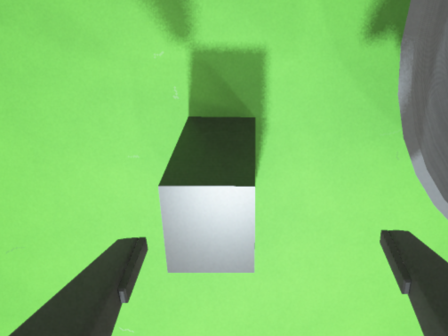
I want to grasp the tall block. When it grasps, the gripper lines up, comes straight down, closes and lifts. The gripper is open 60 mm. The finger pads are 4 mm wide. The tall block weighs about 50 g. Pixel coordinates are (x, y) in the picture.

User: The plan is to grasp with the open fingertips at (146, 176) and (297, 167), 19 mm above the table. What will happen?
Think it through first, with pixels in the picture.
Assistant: Way in: clear.
The fingers overlap it by 43 mm from their tips.
Width at the pads: 27 mm
Once gripped, the pads press on it head-on.
Weight: about 50 g
Center of mass: (217, 185), 1 mm horizontally from the middle of where it's gripped
The pads can hold that.
Answer: It's held firmly, and lifts cleanly.
